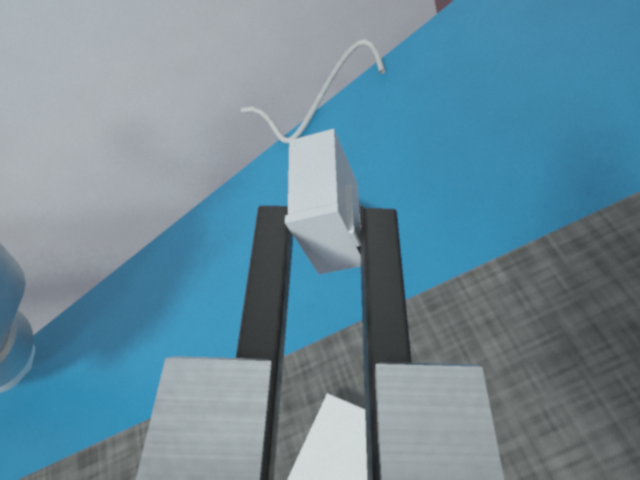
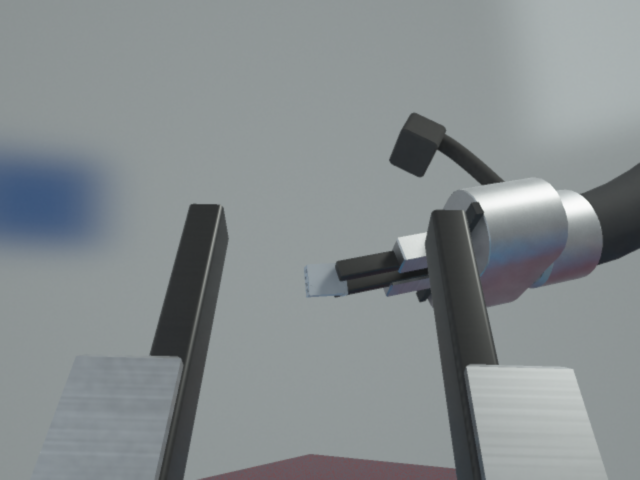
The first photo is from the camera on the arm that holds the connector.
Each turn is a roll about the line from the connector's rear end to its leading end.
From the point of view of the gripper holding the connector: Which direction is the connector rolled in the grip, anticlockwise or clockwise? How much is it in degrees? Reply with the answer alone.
19° anticlockwise
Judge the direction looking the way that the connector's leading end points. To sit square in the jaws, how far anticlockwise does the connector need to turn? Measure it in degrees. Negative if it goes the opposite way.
-19
